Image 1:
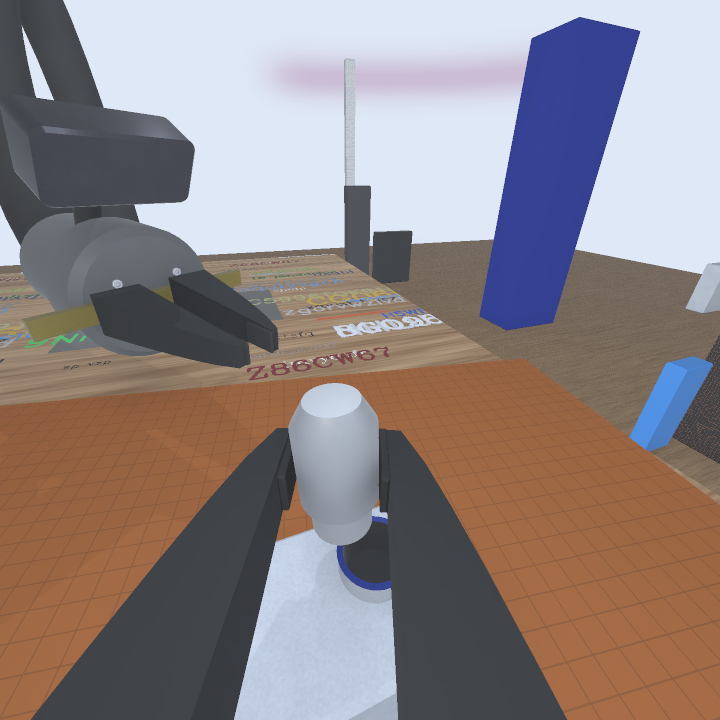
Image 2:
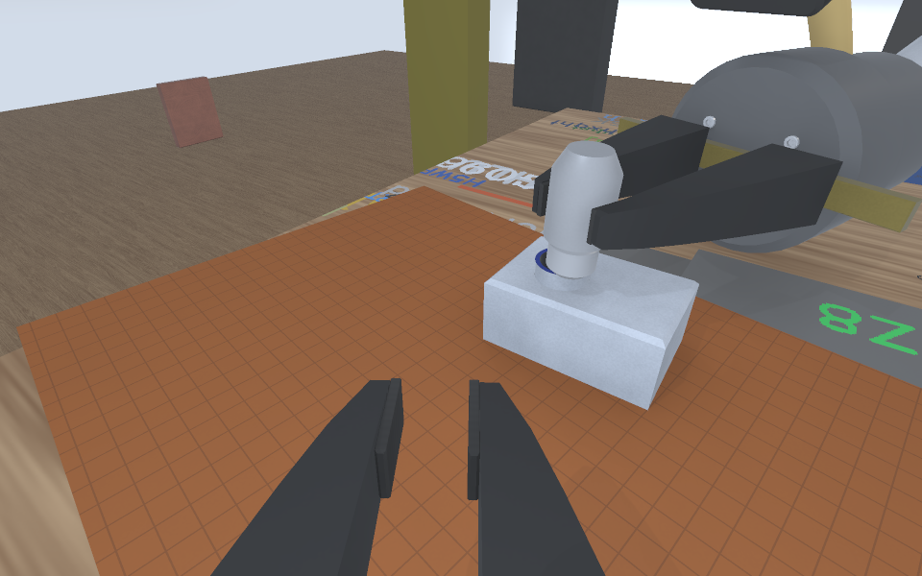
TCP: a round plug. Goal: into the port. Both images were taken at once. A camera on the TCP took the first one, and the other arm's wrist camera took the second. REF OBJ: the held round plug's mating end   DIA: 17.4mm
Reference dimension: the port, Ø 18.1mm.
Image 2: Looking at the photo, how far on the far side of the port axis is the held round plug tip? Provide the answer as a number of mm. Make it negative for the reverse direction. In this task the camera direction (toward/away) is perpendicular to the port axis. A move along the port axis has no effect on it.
-11
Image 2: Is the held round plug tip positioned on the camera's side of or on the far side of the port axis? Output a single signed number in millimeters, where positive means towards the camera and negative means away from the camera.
11
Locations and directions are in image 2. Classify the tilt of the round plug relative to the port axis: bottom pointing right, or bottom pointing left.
Left
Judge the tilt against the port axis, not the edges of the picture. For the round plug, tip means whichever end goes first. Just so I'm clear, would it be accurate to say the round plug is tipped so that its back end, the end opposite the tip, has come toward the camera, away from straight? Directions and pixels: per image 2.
Yes
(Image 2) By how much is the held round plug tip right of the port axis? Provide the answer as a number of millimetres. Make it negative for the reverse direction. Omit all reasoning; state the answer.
3
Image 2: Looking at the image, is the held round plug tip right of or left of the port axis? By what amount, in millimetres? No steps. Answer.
3 mm right
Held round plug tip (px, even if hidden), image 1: x=343, y=523
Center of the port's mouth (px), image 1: x=374, y=549
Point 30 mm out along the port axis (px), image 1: x=378, y=473
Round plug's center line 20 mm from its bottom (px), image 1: x=338, y=473
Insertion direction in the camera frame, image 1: [-0.01, 0.88, 0.47]
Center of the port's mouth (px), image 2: x=563, y=260
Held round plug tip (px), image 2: x=569, y=269
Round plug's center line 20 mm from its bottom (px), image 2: x=578, y=219
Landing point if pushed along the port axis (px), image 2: x=568, y=276
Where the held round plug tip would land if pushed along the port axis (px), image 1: x=343, y=529
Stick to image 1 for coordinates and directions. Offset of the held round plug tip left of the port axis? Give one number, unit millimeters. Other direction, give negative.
9
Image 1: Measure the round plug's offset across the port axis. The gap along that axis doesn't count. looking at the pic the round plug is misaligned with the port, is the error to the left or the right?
to the left
